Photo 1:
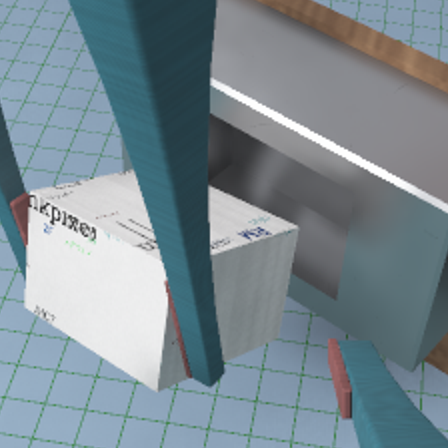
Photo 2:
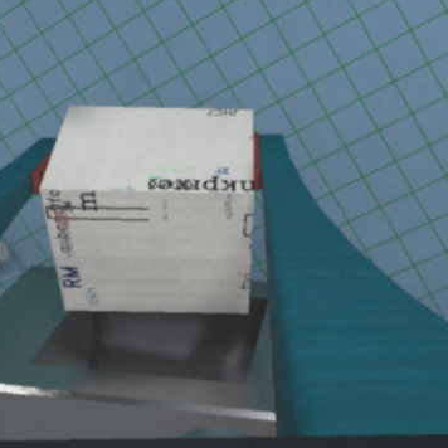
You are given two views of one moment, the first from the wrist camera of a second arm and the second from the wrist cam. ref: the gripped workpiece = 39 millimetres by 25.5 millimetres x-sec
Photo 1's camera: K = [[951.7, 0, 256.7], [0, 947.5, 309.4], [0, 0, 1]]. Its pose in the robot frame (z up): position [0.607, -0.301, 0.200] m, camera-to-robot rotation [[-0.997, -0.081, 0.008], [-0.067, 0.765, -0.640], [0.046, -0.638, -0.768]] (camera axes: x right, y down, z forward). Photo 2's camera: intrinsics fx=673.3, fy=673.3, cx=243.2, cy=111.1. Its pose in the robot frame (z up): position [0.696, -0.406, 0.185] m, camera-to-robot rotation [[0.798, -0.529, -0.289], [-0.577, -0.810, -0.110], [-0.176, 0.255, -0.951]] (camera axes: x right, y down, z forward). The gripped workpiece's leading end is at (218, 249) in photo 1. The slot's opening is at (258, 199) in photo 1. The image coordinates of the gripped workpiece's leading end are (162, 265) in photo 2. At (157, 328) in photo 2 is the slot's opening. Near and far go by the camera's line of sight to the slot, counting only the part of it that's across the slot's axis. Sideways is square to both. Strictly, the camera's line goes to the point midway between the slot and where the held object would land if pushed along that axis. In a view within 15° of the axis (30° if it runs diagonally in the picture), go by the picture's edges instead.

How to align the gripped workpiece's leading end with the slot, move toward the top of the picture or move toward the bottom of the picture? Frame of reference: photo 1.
up
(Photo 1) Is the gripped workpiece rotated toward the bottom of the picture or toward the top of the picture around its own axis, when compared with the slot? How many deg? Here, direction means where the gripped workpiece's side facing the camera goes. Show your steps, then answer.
Across its leading end, its midline runs from (211, 301) to (226, 193)
Matched to the slot, that would run from (203, 296) to (234, 198)
So it's rolled about 10° toward the top of the picture
Answer: 10° up
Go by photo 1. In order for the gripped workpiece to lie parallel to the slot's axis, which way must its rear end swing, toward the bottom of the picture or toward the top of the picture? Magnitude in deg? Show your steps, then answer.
Leading end at (218, 249)
30 mm back along its center line: (112, 282)
If it were straight, that would be at (120, 332)
The difference has a component of 43.1 px toward the top of the picture
At about 5.17 px/mm, that's 43.1 / 5.17 = 8.3 mm
Its rear end leans asin(8.3 / 30) = 16° that way, so its leading end points toward the bottom of the picture
Answer: 16° down
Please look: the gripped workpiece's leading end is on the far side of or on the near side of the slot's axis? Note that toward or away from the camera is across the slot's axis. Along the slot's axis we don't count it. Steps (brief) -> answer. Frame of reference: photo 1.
Photo 1: leading end at (218, 249), slot at (258, 199)
Photo 2: leading end at (162, 265), slot at (157, 328)
Let g be the gap along the axis, d the offset away from photo 1's camera, and s the offset downward in photo 1
s ≈ 2.6 mm
In photo 1 it looks 13.2 mm out along the axis: 0.81 g + 0.59 d = 13.2
In photo 2 it looks 2.0 mm across the axis (right is positive): 0.77 d - 0.64 s = 2.0
Solving: g = 12.8 mm, d = 4.8 mm
Answer: far side
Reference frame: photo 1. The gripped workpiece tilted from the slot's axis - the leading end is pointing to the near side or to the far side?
far side
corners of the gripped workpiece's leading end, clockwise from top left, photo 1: (161, 163), (299, 226), (278, 338), (149, 268)
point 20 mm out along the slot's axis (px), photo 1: (197, 250)
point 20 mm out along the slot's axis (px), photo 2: (152, 247)
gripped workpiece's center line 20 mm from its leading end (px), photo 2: (158, 201)
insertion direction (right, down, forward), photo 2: [0.02, 0.97, 0.25]
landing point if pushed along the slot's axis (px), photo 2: (165, 315)
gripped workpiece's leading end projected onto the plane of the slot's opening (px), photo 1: (256, 217)
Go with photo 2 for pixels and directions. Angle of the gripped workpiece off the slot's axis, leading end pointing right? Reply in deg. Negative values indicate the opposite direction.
1
